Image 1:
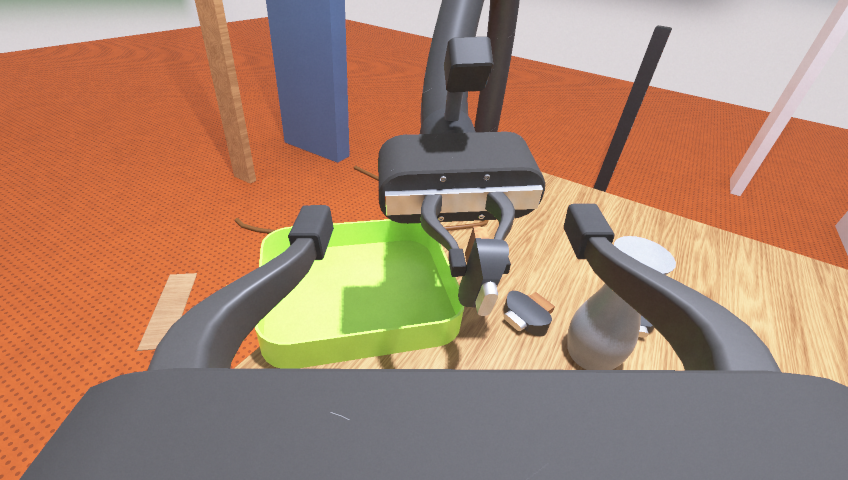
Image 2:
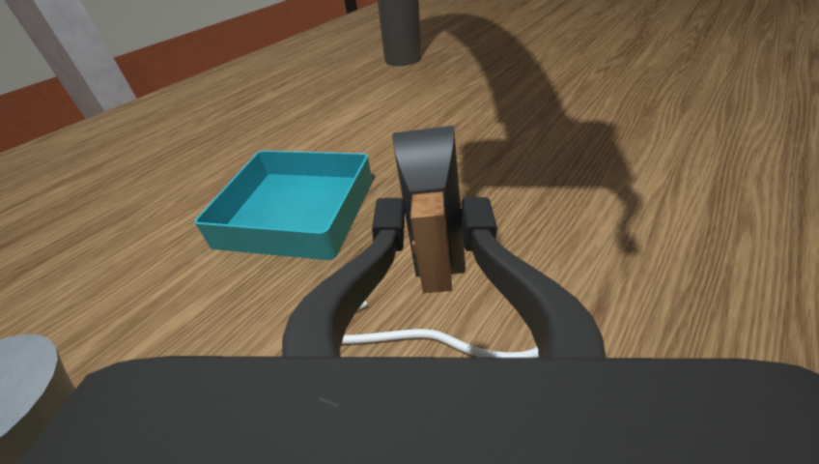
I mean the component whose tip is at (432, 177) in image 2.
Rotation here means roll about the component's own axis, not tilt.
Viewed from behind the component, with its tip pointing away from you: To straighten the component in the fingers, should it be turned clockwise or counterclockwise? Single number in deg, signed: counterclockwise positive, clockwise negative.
-7
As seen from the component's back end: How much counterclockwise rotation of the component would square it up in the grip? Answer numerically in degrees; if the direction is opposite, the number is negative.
-7
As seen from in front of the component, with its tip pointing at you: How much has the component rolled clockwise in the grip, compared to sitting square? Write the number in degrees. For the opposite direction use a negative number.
7
